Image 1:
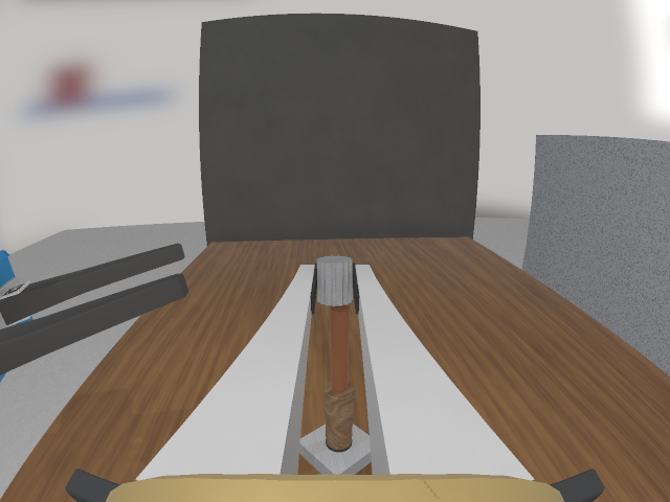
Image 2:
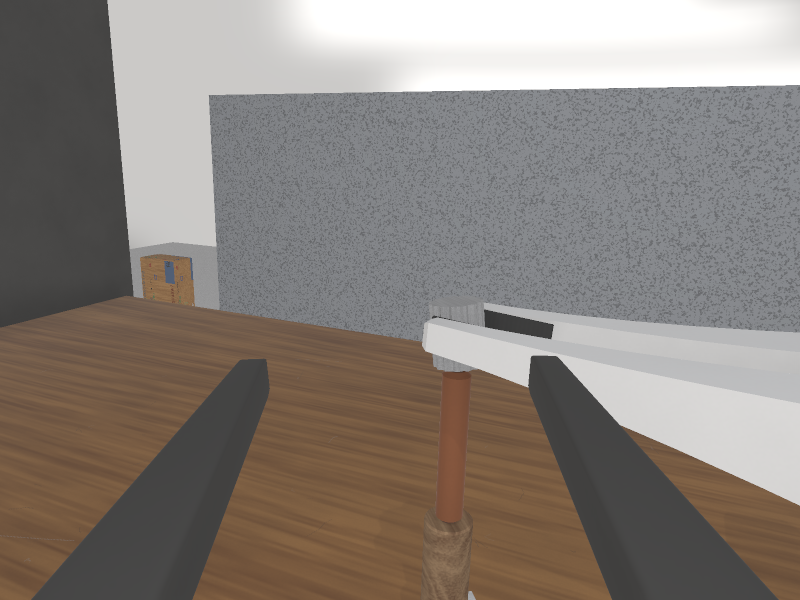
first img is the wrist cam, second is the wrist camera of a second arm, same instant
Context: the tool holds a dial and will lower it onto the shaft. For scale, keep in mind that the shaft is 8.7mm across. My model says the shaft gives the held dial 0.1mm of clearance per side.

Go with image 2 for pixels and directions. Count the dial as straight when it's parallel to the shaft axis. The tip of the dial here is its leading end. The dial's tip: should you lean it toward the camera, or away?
away

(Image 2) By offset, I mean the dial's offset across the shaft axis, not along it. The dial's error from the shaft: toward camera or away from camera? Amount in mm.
Toward camera, 2.6 mm.

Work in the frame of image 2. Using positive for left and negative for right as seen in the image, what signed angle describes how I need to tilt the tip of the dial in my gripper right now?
7°

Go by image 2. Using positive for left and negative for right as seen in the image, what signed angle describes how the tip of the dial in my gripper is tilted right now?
-7°

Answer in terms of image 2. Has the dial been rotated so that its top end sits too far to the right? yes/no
no

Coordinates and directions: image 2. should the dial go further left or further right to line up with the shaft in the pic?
further left

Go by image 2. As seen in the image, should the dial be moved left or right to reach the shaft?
Left

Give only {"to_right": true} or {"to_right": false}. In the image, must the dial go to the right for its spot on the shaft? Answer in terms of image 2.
{"to_right": false}
